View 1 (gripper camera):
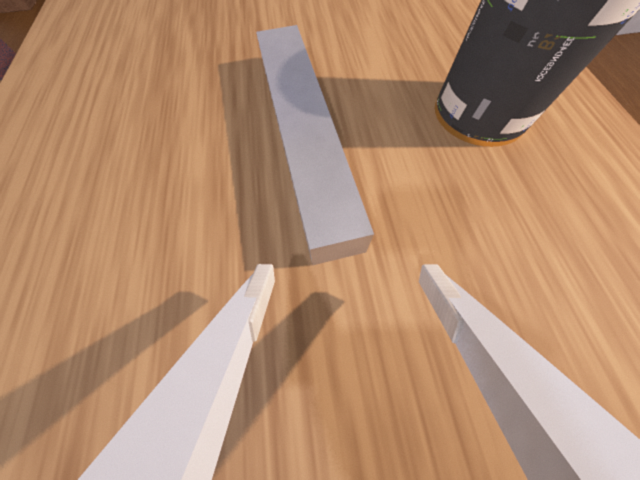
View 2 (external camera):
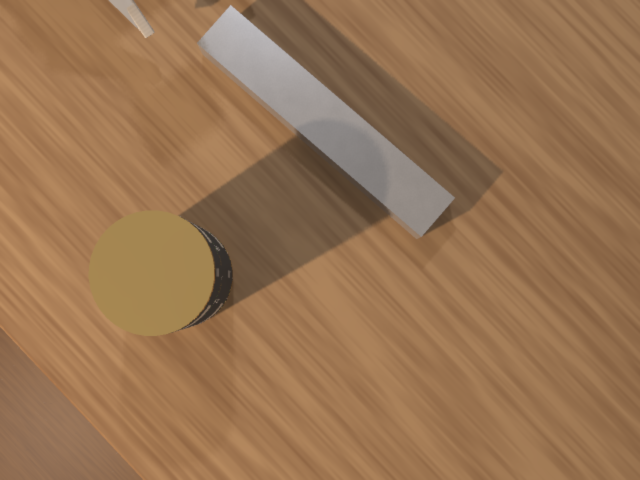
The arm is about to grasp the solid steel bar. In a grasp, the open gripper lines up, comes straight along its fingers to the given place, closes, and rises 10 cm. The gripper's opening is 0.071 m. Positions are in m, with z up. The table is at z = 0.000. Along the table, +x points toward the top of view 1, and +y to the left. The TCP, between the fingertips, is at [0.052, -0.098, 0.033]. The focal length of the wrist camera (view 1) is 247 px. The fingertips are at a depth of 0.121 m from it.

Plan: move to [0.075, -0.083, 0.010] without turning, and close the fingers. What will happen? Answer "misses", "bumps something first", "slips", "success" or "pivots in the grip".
pivots in the grip

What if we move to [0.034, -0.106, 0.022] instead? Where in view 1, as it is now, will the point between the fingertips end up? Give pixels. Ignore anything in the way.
[362, 314]

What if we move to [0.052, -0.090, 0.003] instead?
[330, 287]
